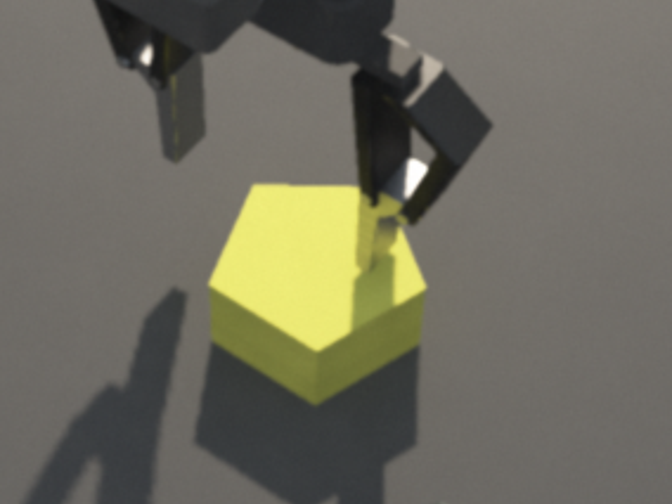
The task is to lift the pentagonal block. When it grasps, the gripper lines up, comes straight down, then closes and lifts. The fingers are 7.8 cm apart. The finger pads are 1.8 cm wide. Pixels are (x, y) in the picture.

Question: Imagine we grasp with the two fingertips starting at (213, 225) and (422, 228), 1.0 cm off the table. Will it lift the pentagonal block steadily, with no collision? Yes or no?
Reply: Yes
